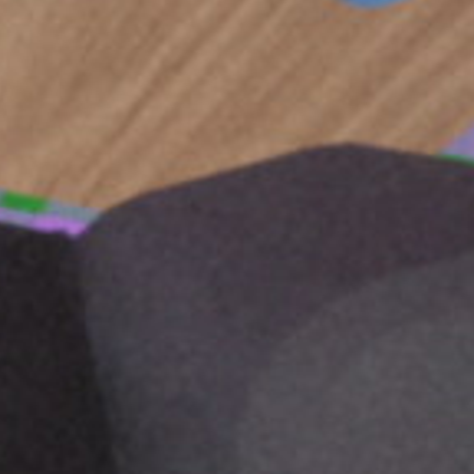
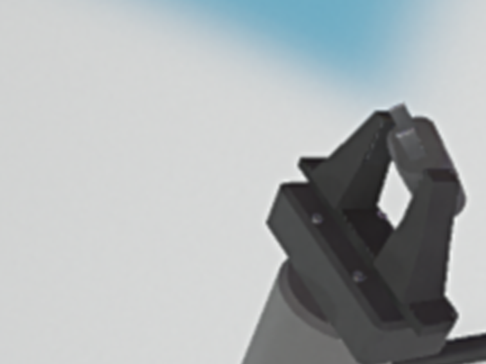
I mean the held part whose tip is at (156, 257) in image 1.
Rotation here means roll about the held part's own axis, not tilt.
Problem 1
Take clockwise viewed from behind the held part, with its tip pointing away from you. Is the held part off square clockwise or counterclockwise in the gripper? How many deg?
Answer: counterclockwise, 16°
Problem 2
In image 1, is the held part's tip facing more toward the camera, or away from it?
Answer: away
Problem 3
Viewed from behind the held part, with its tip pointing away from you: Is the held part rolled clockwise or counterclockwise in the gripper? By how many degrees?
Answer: counterclockwise, 16°
